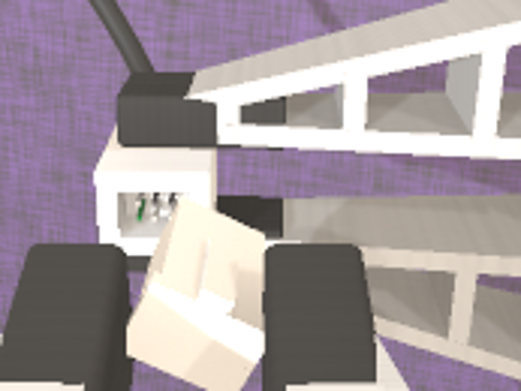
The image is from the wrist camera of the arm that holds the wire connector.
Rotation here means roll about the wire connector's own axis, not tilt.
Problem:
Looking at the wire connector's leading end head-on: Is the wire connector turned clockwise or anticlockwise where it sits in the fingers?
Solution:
Anticlockwise
